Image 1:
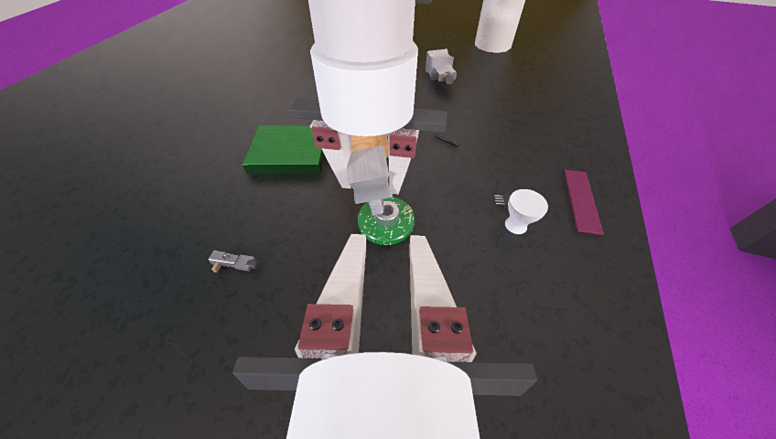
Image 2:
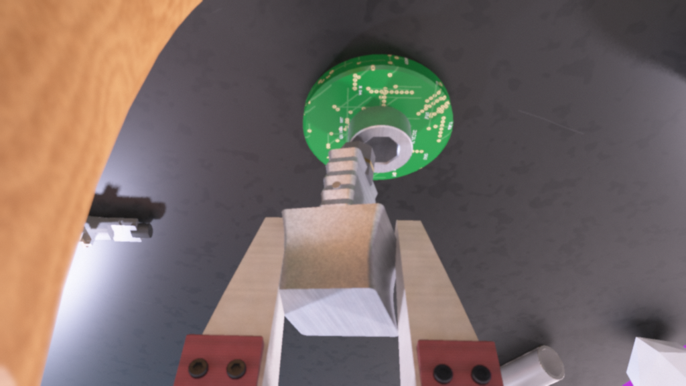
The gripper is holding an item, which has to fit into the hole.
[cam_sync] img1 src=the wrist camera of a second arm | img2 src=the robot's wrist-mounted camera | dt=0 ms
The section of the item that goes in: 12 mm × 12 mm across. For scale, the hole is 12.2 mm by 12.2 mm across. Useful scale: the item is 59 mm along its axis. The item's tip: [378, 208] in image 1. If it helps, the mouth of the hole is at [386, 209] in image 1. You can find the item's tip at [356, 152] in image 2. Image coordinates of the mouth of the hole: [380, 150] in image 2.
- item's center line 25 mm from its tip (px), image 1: [373, 191]
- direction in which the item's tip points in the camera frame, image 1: [0.12, 0.53, 0.84]
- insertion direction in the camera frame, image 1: [0.00, 0.61, 0.79]
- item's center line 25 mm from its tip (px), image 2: [348, 212]
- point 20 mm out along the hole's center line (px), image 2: [382, 194]
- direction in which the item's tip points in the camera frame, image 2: [0.12, -0.81, 0.58]
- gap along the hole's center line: 1.1 mm
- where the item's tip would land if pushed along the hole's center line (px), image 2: [356, 150]
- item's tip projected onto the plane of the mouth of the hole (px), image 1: [378, 208]
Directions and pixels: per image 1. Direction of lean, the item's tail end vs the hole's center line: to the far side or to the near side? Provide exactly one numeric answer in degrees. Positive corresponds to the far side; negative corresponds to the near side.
-5
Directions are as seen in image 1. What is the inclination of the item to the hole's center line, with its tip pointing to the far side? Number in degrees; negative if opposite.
5
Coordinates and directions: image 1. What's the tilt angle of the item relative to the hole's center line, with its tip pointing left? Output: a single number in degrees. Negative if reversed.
-7
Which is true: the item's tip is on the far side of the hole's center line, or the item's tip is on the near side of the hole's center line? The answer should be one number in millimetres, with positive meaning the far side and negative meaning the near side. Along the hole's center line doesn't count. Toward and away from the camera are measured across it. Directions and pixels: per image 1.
1.6
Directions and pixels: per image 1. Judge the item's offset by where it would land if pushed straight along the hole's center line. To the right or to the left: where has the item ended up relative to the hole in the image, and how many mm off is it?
To the left, 7.9 mm
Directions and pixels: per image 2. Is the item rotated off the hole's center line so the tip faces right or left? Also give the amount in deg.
6° right
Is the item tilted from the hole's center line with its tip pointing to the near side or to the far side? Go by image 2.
near side
